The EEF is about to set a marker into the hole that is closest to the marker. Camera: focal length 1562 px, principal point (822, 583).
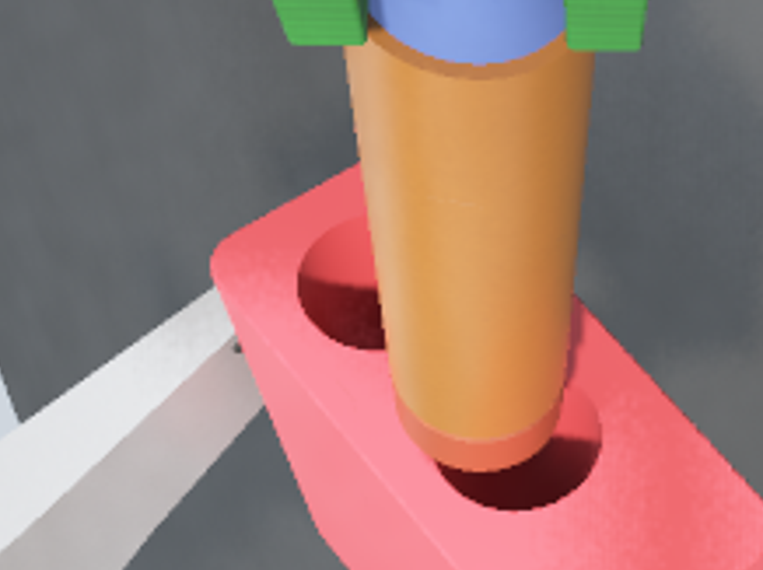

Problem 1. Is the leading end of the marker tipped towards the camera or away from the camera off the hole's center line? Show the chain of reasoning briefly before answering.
If it were straight, the marker would be seen about 31° from end-on
It's seen about 25° from end-on
Its back end leans 31 - 25 = 6° towards the camera, so its leading end points away from the camera
Final answer: Away

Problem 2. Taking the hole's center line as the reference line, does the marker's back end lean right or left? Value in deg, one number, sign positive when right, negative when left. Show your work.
Leading end at (479, 399)
50 mm back along its center line: (472, 80)
If it were straight, that would be at (416, 22)
The difference has a component of 47.0 px right
At about 15.26 px/mm, that's 47.0 / 15.26 = 3.1 mm
Its back end leans asin(3.1 / 50) = 4° that way, so its leading end points left
Final answer: 4

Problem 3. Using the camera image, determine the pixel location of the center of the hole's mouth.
(516, 435)

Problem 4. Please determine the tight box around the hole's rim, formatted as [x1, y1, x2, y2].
[429, 362, 602, 511]

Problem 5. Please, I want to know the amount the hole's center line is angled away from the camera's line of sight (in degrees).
29

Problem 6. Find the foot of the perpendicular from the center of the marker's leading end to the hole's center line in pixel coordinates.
(512, 401)

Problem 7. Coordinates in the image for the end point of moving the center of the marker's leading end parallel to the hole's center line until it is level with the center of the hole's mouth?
(485, 433)
